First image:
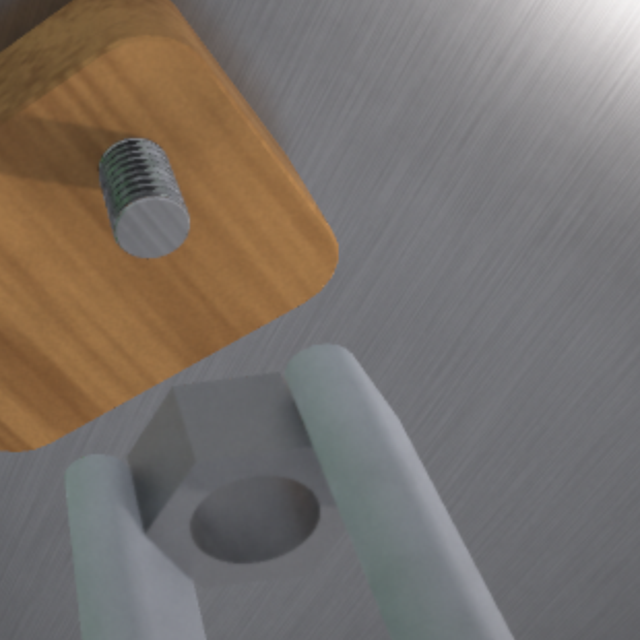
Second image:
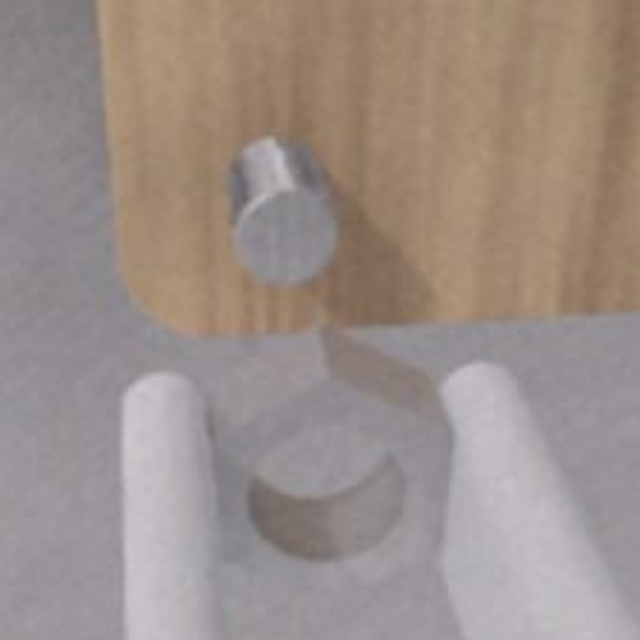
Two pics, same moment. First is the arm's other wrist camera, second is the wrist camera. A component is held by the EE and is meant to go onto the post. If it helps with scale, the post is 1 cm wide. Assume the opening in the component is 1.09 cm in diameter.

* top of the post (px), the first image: [152, 229]
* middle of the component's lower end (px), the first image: [226, 440]
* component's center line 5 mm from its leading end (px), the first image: [242, 486]
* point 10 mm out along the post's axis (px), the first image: [168, 280]
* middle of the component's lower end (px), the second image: [316, 435]
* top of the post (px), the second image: [286, 238]
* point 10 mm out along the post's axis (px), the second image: [297, 282]
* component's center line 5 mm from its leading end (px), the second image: [322, 470]
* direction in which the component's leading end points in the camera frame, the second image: [0.03, -0.56, 0.83]
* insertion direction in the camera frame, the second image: [0.00, -0.56, 0.83]
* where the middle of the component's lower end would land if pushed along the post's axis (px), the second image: [275, 250]
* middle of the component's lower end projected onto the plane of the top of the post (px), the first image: [154, 219]

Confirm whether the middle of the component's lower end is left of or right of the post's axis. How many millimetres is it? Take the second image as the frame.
left, 1.3 mm

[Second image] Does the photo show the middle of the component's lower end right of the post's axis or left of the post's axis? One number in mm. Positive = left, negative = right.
1.3

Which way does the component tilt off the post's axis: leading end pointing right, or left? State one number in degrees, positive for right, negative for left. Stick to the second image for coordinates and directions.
1.4

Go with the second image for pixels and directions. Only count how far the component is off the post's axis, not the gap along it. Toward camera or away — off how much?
0.9 mm away from the camera.

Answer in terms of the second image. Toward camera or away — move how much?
0.9 mm toward the camera.
